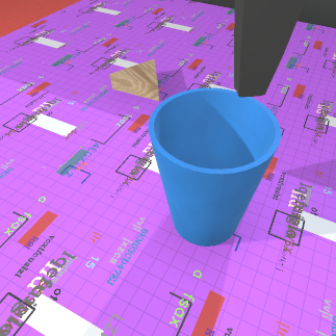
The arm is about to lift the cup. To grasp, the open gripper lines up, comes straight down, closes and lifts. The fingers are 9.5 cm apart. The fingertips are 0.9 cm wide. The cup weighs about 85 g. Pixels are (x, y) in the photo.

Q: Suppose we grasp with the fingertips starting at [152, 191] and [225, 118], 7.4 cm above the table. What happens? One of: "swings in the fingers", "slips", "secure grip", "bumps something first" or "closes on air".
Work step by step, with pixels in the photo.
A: Way in: clear.
The fingers overlap it by 3.4 cm from their tips.
Width at the pads: 7.8 cm
Once gripped, the pads press on it about 10° from head-on.
Weight: about 85 g
Center of mass: [208, 179], 1.6 cm horizontally from the middle of where it's gripped
The pads can hold that.
Answer: secure grip
